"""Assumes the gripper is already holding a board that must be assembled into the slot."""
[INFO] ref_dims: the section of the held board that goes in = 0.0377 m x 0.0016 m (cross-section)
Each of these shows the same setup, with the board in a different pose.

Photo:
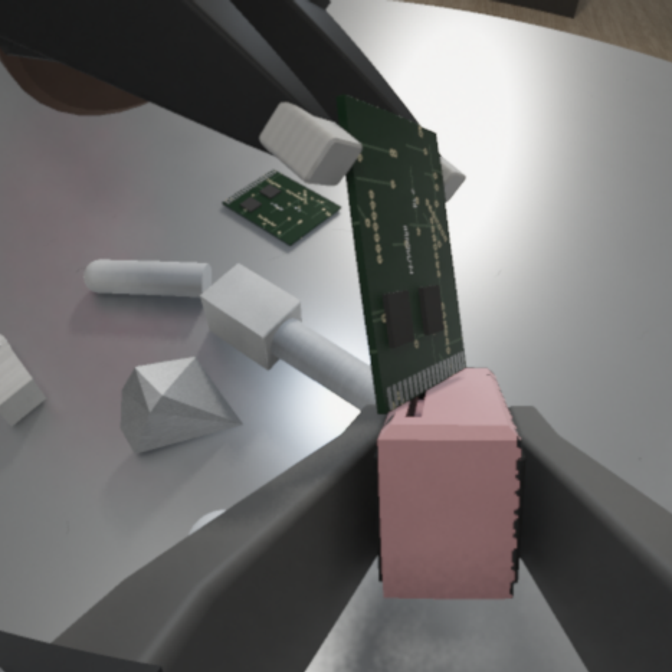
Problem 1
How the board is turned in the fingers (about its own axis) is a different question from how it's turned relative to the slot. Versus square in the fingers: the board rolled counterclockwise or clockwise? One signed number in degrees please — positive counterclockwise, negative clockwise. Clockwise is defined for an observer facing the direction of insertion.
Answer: 0
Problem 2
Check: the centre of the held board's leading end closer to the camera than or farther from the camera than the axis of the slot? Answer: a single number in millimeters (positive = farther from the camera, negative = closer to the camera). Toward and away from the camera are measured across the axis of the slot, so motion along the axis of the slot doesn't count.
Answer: -2
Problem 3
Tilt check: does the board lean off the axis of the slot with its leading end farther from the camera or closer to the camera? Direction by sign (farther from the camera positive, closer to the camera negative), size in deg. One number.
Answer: -1
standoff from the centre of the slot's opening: 1 mm

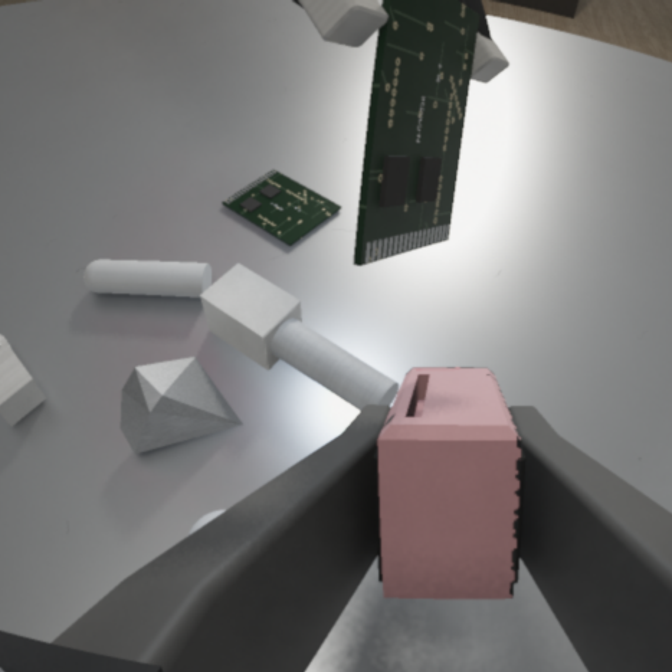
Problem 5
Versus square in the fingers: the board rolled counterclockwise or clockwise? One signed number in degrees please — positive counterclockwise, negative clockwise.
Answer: 7
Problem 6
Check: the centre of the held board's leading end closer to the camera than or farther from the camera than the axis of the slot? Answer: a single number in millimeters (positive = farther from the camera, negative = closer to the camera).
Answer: 7
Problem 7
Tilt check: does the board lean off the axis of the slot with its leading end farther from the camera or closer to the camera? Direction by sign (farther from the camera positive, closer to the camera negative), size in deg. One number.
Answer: 13
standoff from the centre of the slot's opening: 27 mm

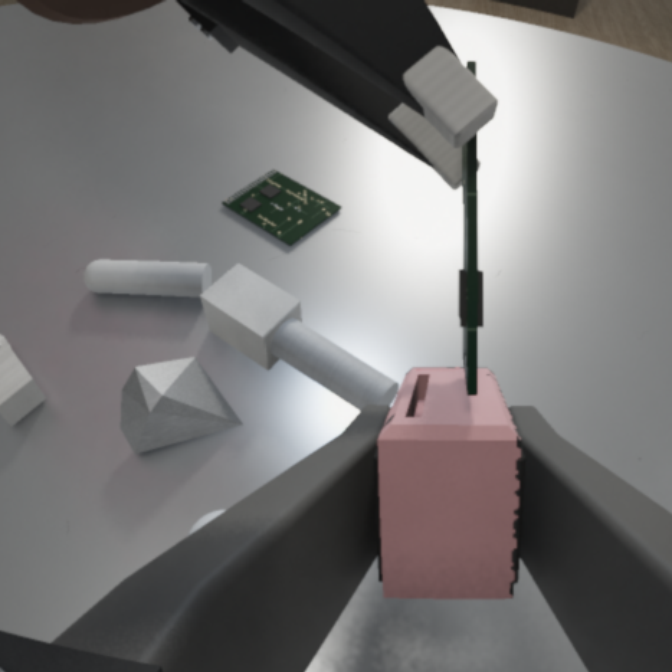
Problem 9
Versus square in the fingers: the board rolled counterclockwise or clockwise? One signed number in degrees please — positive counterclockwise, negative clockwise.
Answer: 0
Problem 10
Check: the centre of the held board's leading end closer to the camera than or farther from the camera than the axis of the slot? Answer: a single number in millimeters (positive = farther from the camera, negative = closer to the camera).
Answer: -3
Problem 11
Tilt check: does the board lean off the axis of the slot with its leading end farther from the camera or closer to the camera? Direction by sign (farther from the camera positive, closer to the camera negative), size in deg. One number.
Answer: 1
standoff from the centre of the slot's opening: 4 mm

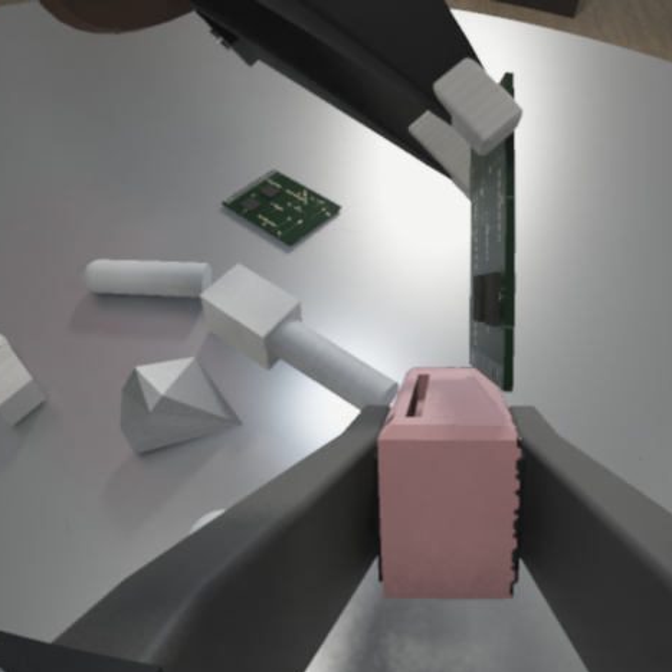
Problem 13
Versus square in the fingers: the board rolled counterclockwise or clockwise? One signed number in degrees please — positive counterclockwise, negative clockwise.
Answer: 6
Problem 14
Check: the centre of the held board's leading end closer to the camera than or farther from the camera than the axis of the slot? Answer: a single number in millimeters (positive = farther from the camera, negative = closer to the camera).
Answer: -1
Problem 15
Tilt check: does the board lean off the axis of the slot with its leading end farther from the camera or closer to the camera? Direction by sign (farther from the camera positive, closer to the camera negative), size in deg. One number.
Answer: -2
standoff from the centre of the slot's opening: 3 mm

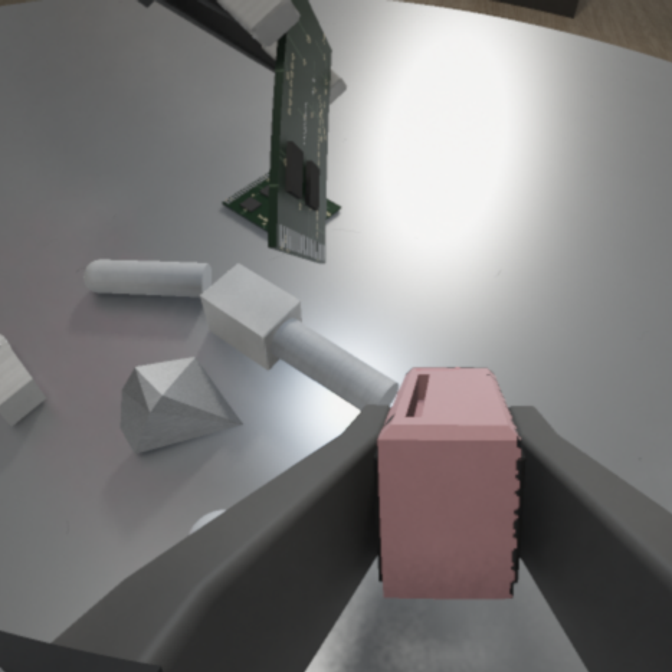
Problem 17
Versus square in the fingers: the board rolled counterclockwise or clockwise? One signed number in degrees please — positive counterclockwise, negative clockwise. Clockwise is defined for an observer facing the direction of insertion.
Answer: 0
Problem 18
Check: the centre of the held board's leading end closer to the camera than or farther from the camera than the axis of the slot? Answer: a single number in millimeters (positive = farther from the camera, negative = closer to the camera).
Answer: 4
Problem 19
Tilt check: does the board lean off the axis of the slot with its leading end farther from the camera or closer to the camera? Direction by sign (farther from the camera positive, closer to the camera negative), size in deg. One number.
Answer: -4
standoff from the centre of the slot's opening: 26 mm

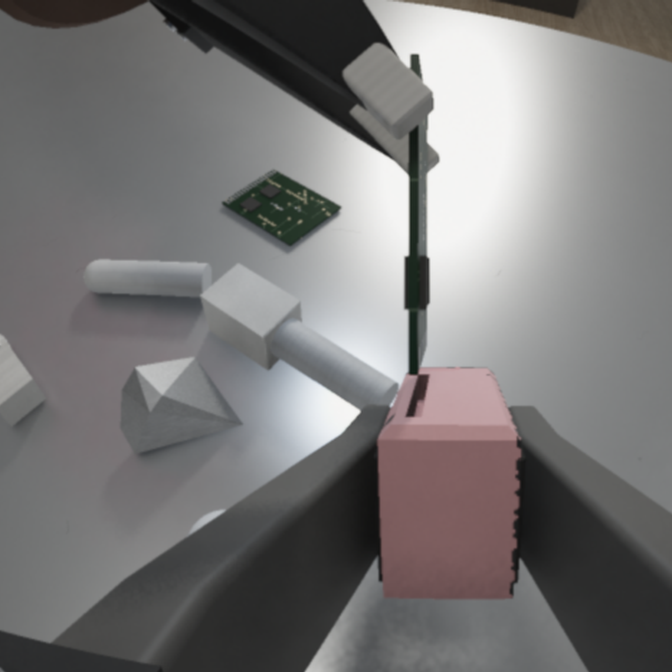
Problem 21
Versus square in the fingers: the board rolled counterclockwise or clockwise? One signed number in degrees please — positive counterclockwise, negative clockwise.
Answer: 0
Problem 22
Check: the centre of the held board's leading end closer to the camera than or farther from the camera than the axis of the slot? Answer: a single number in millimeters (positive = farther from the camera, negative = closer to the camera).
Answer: 0
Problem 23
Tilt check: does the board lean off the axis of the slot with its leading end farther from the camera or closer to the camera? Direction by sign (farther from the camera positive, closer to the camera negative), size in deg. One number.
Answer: 0
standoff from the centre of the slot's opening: 7 mm

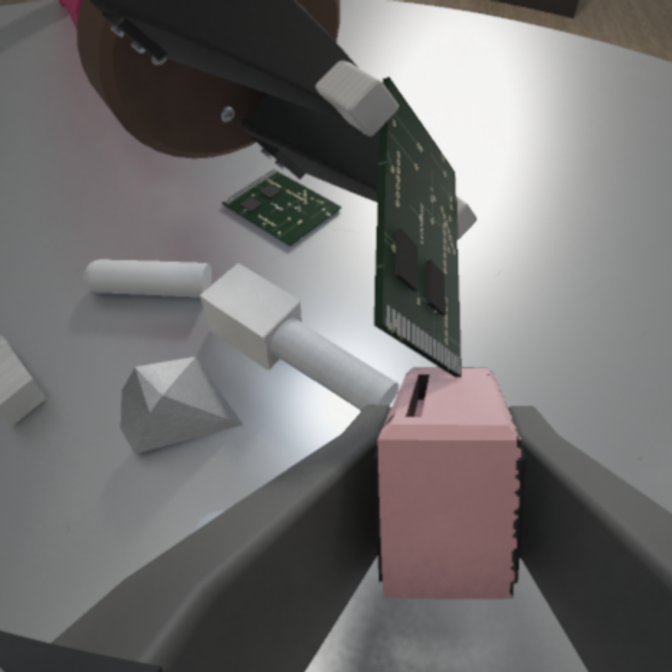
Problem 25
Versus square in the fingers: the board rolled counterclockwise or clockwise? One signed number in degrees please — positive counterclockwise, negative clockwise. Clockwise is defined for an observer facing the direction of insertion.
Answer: 0
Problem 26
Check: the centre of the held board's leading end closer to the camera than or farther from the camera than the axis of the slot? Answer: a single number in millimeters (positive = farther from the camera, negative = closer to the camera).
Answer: -2
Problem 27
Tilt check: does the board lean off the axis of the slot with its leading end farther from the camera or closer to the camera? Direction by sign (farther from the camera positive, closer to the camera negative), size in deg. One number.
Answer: -24
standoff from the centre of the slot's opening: 7 mm
